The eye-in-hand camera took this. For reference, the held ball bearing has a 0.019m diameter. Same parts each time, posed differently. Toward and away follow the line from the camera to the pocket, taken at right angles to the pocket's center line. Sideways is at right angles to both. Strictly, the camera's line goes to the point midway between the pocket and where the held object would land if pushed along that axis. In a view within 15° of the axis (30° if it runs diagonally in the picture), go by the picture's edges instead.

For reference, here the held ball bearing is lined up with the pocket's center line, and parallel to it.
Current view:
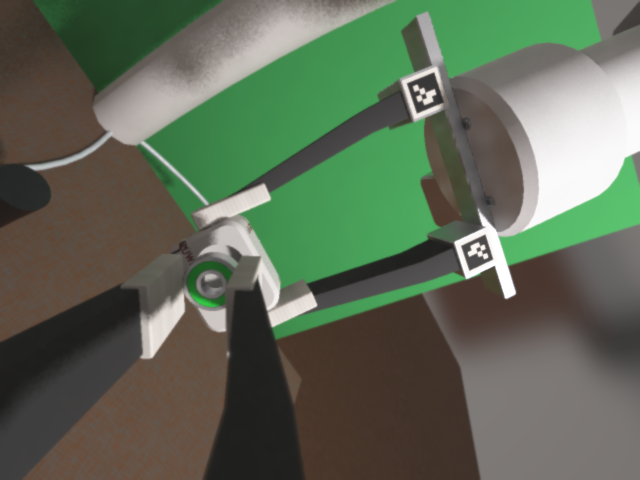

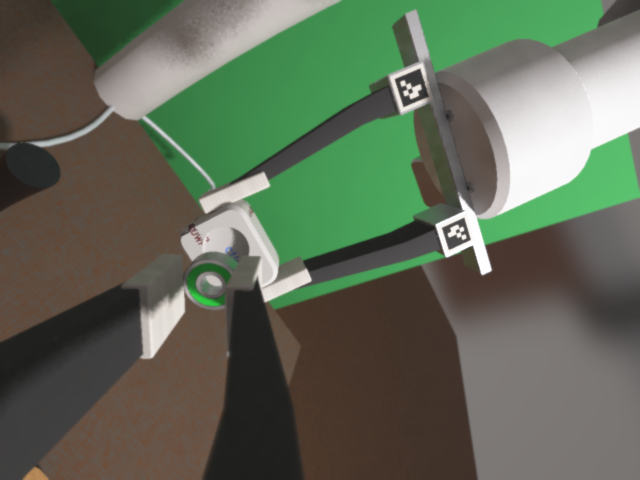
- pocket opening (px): (226, 248)
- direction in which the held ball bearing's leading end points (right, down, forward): [0.02, -0.34, 0.94]
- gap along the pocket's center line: 2.91 cm

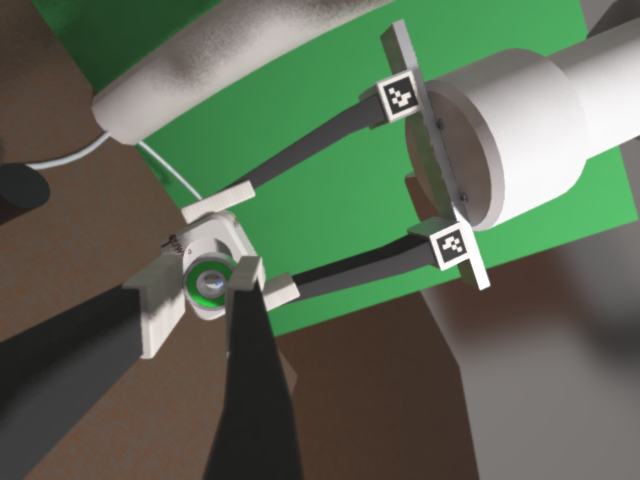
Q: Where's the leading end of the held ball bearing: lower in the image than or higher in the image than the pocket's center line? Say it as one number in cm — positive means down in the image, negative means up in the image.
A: +0.06
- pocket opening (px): (208, 261)
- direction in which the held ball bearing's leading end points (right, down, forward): [-0.10, -0.19, 0.98]
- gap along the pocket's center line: 2.01 cm
